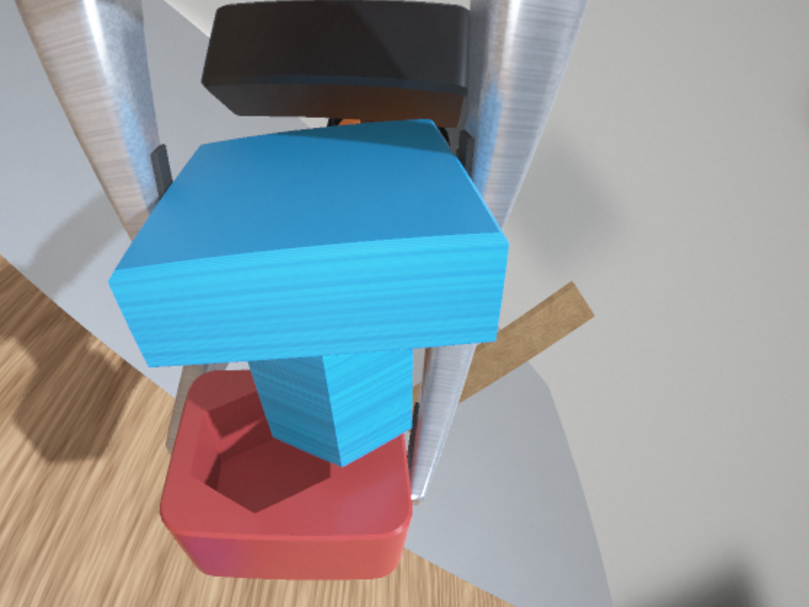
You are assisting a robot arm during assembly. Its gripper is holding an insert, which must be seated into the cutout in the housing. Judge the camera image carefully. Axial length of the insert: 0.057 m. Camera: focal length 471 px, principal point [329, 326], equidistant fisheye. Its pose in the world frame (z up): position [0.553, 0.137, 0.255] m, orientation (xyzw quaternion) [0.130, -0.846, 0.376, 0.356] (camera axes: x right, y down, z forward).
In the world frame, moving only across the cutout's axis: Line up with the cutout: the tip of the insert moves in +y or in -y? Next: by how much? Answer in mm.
5.8 mm +y
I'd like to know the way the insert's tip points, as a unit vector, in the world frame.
[-0.77, 0.05, -0.63]
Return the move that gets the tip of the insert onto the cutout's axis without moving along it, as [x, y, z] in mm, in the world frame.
[13.8, 5.8, -13.9]
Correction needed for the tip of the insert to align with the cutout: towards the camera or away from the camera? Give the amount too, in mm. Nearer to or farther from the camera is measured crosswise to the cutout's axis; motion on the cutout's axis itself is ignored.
4.0 mm towards
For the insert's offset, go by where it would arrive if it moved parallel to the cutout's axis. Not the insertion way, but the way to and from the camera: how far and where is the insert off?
4.0 mm too far from the camera
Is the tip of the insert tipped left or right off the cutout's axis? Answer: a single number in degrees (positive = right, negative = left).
5
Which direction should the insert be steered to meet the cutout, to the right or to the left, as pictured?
It should be steered to the left.
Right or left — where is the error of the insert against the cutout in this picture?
Right
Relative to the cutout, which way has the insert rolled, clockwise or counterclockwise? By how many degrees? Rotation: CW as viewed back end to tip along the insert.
0°
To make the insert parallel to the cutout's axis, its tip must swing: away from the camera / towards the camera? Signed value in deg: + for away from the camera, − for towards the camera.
1
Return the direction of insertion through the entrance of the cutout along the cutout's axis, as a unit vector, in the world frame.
[-0.72, 0.04, -0.69]
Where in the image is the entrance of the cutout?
[262, 443]
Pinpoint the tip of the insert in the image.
[341, 402]
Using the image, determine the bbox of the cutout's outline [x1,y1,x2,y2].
[191, 389, 330, 509]
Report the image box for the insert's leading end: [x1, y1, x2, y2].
[273, 352, 410, 463]
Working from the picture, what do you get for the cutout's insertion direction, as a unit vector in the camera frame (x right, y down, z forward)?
[0.03, 0.76, 0.65]
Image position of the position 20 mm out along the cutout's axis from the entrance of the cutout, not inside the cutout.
[249, 389]
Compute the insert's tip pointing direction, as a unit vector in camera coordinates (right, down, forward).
[0.11, 0.75, 0.65]
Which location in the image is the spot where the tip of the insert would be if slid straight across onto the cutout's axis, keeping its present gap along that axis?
[257, 425]
